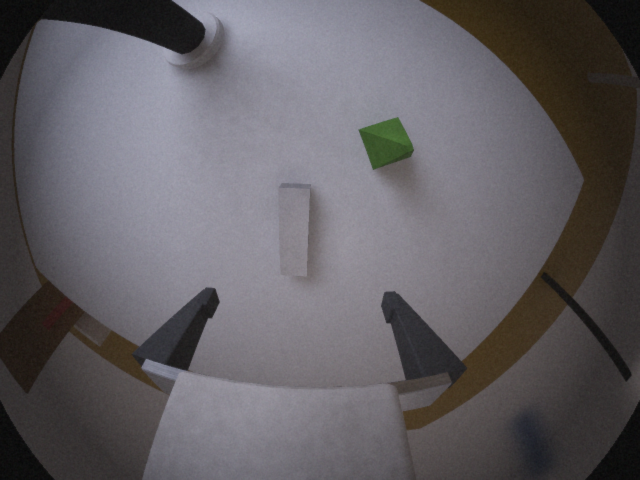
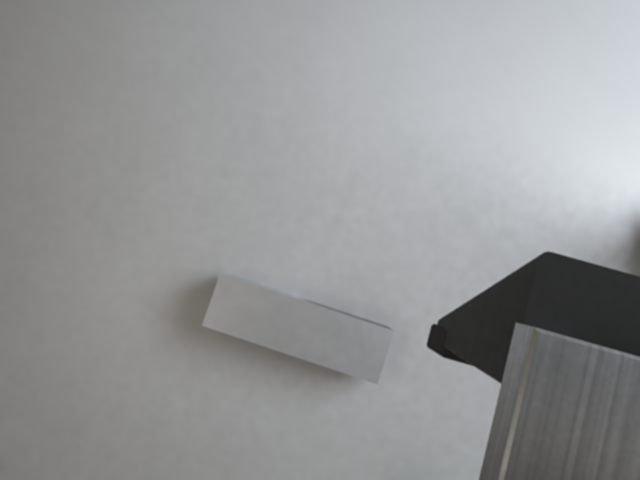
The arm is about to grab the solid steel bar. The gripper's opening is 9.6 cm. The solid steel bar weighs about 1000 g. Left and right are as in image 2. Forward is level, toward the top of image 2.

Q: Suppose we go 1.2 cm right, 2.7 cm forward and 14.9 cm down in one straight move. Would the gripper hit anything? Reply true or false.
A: false
